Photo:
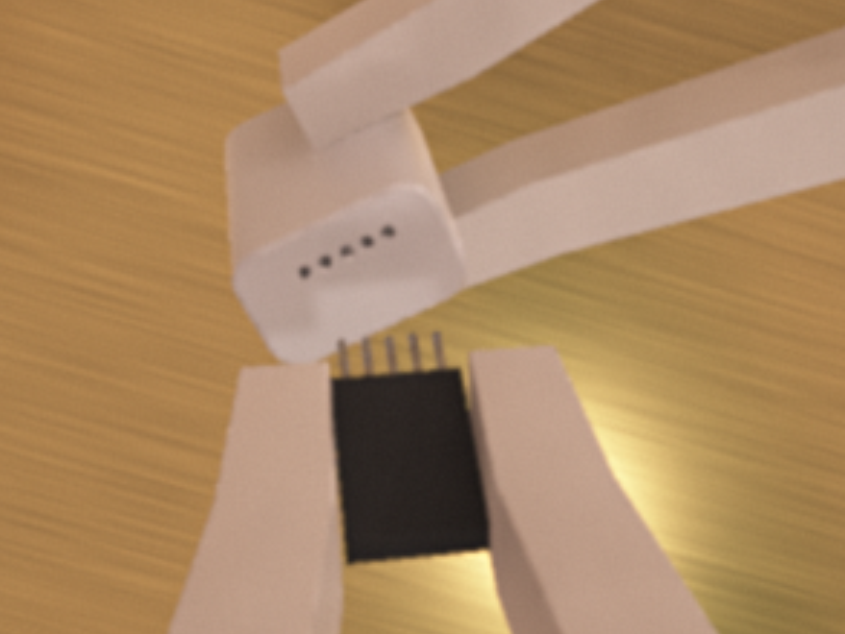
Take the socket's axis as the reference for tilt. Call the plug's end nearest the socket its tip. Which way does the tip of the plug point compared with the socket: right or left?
Right
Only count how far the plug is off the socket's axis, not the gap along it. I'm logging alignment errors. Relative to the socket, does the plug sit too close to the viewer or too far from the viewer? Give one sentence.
It sits too far from the viewer.
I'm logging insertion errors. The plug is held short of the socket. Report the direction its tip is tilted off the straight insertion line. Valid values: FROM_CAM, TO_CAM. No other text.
TO_CAM
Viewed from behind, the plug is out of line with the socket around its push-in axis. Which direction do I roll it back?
Counterclockwise
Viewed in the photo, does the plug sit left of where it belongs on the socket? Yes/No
No
